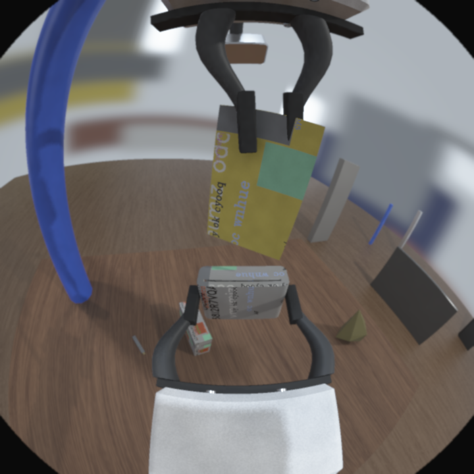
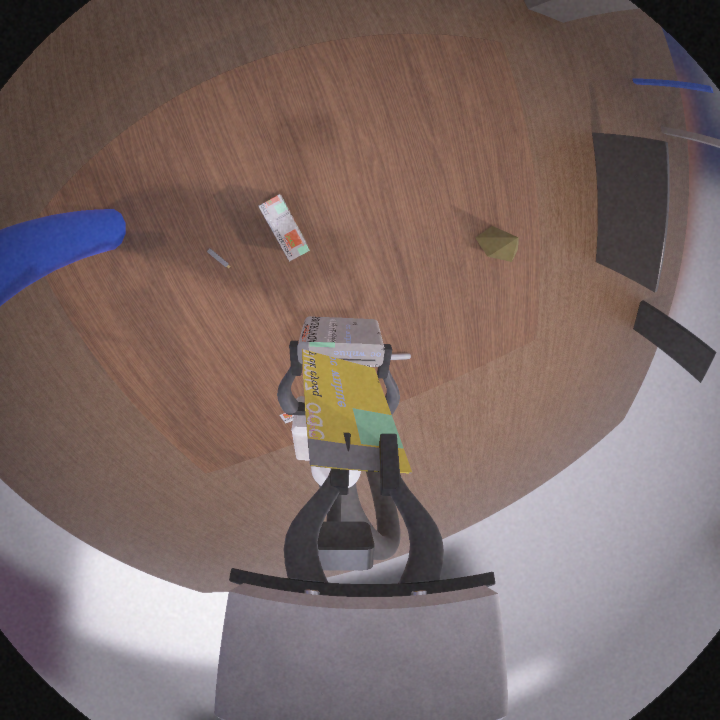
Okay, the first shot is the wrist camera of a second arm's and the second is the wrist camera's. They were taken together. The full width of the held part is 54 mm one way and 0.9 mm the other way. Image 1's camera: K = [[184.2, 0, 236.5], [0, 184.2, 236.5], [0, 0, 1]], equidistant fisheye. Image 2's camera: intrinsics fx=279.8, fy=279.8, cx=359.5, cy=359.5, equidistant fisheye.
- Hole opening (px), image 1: [242, 280]
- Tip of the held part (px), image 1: [242, 246]
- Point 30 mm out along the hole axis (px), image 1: [243, 246]
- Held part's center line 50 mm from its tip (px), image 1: [257, 177]
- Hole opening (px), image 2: [339, 359]
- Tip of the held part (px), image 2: [339, 359]
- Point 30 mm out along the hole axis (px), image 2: [339, 383]
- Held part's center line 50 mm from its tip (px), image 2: [352, 414]
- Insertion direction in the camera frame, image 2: [-0.05, -0.55, 0.83]
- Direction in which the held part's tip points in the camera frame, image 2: [-0.19, -0.60, 0.78]
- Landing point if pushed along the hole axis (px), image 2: [340, 344]
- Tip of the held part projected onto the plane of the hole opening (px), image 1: [241, 267]
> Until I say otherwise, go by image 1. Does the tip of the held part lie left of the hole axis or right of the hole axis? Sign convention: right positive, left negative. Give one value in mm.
-1.0
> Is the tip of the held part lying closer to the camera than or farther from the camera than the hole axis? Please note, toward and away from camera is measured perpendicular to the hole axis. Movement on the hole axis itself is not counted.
Farther
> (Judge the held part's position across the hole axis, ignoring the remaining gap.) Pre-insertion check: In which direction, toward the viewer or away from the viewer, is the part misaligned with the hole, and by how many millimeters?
Away from the viewer, 13.3 mm
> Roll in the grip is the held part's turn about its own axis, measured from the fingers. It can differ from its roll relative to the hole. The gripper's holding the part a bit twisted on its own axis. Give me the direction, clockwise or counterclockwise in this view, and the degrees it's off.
Clockwise, 24.3°
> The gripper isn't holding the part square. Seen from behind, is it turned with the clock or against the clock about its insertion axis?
It's turned with the clock.
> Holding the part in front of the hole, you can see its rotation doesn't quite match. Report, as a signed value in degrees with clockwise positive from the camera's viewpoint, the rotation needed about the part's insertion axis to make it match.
-21.0 degrees
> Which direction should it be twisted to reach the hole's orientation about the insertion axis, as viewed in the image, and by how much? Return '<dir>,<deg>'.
counterclockwise,21.0
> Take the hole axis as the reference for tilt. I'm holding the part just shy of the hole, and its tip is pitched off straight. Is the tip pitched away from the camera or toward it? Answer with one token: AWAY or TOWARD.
AWAY
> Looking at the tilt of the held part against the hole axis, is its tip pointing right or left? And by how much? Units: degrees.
Left, 8.5°
